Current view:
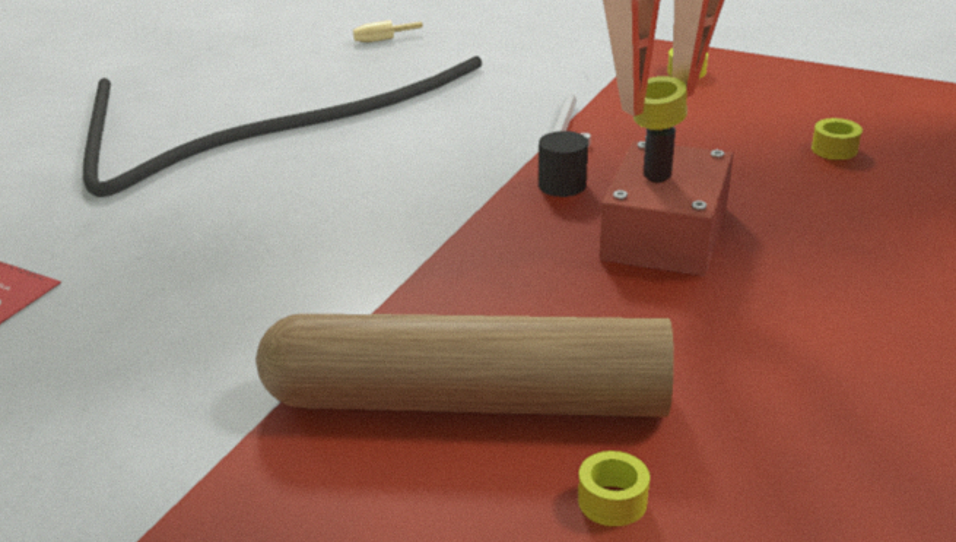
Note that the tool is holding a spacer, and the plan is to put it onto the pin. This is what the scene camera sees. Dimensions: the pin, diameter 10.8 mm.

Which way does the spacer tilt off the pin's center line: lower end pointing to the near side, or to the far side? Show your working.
If it were straight, the spacer would be seen about 65° from end-on
It's seen about 60° from end-on
Its top leans 65 - 60 = 5° to the near side, so its lower end points to the far side
Answer: far side

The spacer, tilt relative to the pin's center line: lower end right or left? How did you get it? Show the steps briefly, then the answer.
Lower end at (660, 115)
10 mm back along its center line: (658, 91)
If it were straight, that would be at (662, 89)
The difference has a component of 3.6 px left
At about 2.88 px/mm, that's 3.6 / 2.88 = 1.2 mm
Its top leans asin(1.2 / 10) = 7° that way, so its lower end points right
Answer: right
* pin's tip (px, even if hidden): (661, 124)
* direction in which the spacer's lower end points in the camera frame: [0.19, 0.75, 0.63]
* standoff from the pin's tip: 3.5 mm
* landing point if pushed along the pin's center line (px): (659, 124)
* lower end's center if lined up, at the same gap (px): (662, 115)
